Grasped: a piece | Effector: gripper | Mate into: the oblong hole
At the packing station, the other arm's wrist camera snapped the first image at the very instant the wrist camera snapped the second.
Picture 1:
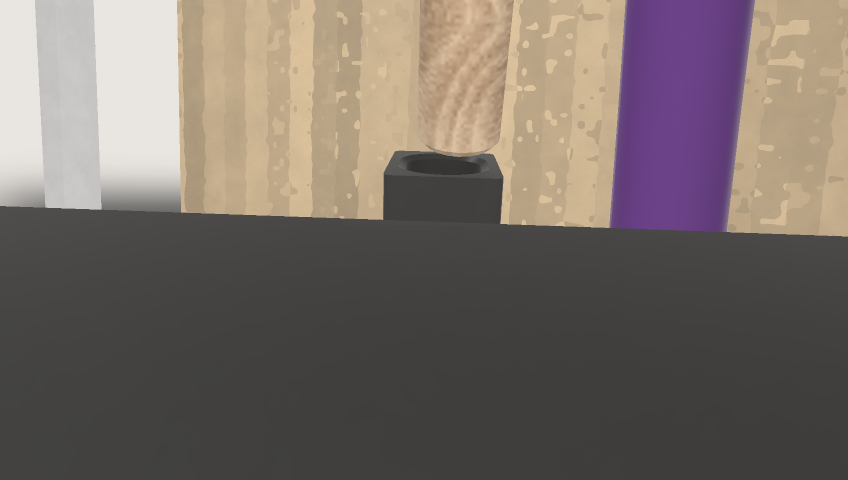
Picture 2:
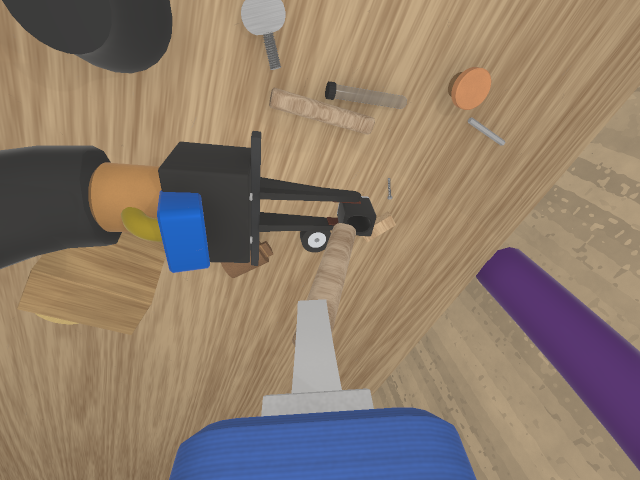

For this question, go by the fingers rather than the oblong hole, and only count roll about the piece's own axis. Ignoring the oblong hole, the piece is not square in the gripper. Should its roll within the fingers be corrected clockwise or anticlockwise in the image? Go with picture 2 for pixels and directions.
Anticlockwise
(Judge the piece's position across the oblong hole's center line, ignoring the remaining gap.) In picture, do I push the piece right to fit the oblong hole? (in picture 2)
Yes
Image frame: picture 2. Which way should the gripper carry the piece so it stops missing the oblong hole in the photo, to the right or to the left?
It should carry it to the right.
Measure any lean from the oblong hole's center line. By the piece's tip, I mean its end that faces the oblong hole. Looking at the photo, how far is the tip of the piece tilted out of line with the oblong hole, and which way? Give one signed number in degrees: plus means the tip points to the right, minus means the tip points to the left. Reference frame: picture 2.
15°
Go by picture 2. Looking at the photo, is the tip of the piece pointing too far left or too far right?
It's pointing too far right.
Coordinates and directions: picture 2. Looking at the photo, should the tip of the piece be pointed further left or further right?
It should be pointed further left.
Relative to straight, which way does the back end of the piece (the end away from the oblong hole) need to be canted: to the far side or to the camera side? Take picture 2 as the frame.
Far side
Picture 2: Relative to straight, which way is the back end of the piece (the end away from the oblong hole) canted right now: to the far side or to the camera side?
Camera side
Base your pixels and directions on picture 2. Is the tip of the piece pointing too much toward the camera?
No
